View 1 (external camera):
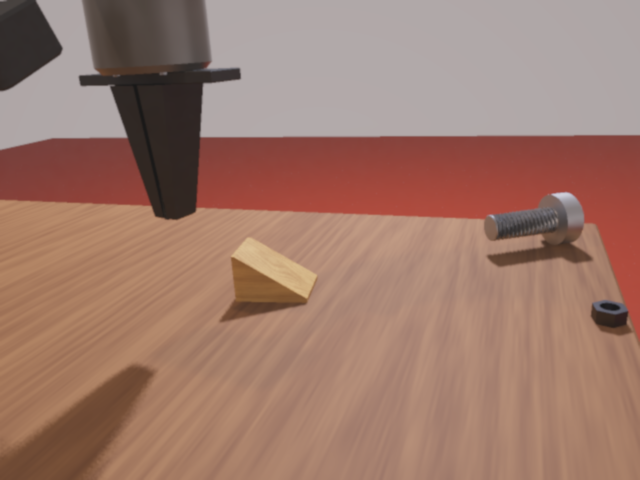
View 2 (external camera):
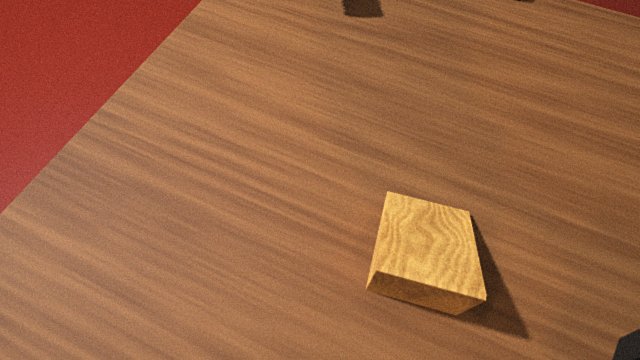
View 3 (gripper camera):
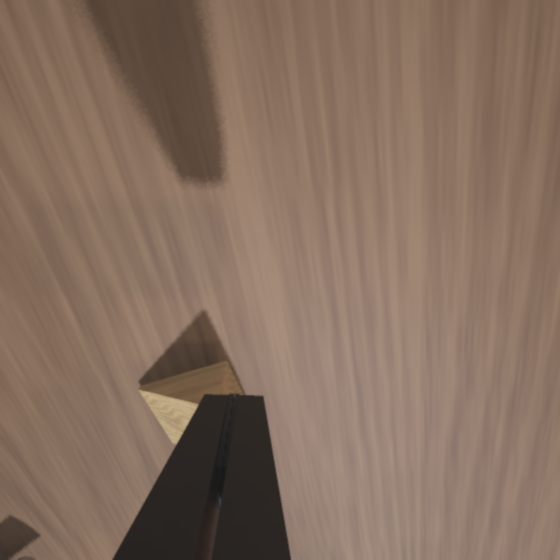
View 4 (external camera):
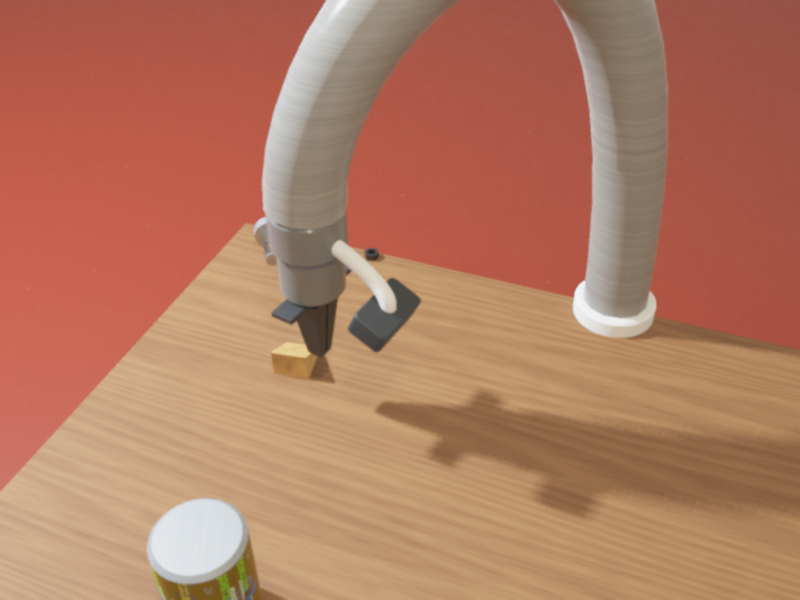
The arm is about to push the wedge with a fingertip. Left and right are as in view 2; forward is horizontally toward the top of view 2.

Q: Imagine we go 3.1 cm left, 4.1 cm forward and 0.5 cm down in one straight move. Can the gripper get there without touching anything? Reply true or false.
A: true
